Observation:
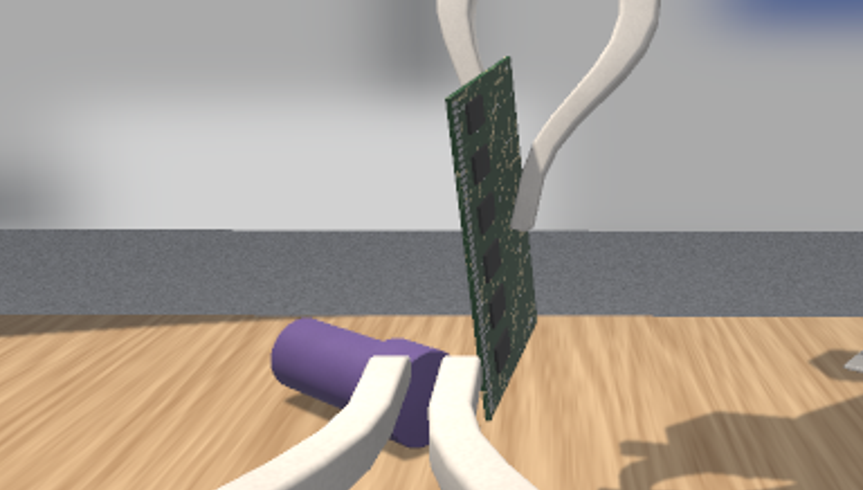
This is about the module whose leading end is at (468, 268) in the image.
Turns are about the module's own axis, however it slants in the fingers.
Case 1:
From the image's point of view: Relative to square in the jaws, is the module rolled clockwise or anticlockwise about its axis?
anticlockwise
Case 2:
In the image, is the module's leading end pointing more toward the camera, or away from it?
toward
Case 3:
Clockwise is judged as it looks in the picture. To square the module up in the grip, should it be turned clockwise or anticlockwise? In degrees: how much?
14° clockwise
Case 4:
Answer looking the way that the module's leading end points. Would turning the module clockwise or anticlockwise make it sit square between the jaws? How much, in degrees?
14° anticlockwise
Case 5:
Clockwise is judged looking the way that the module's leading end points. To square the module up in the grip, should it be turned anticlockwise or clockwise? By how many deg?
14° anticlockwise
